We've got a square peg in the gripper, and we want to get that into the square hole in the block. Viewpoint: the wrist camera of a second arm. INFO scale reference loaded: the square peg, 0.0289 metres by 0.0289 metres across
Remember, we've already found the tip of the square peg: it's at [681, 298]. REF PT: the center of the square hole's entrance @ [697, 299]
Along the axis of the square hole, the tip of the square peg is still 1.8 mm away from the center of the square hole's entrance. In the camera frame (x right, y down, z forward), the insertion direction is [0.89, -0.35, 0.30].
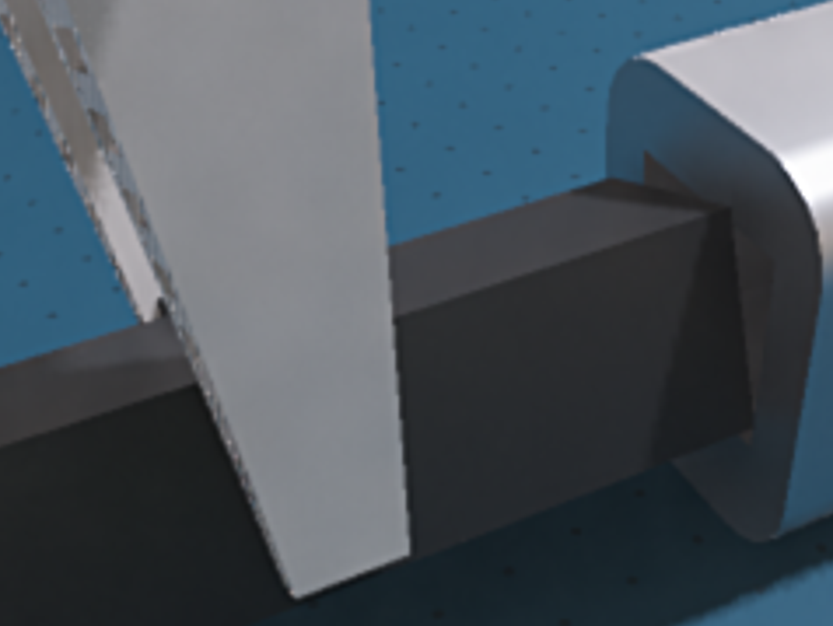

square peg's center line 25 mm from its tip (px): [514, 356]
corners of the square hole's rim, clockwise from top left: [644, 149], [775, 261], [750, 447], [636, 329]
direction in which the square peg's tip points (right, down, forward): [0.89, -0.35, 0.30]
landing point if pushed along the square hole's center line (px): [692, 294]
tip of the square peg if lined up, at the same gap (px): [686, 303]

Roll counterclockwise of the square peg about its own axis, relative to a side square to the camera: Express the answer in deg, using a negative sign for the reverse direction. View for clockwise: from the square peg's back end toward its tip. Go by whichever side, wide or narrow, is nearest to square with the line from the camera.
-21

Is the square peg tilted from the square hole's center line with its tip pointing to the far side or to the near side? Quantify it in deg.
0 degrees

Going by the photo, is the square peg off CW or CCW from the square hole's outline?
It's off 20° CCW.

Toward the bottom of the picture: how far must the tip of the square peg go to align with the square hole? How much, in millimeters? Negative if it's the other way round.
+0.9

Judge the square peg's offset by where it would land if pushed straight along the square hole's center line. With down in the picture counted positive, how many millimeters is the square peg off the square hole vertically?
-0.9 mm
